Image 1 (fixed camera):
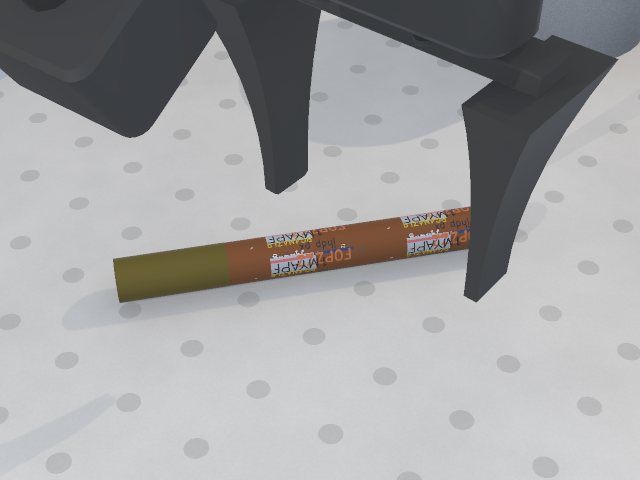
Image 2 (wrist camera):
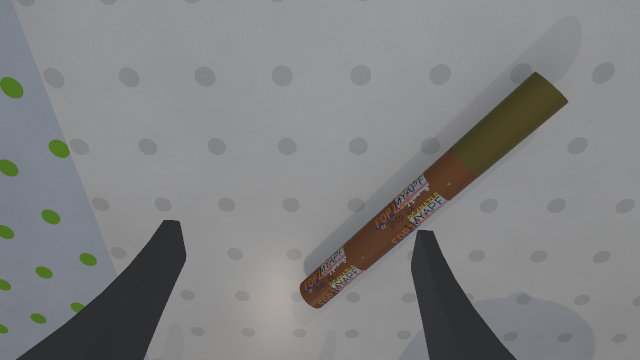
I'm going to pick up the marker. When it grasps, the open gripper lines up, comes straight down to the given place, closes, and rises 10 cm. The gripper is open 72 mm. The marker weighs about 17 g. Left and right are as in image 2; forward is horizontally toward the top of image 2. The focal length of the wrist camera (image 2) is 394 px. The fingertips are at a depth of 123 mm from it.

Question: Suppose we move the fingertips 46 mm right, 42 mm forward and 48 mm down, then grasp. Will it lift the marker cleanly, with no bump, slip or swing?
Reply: No

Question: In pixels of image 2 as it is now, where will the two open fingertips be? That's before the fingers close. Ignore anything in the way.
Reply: (333, 65) and (535, 72)

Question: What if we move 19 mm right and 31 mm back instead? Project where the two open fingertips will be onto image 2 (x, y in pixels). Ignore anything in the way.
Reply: (251, 307) and (457, 316)

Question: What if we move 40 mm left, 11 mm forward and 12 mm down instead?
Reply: (69, 187) and (288, 195)
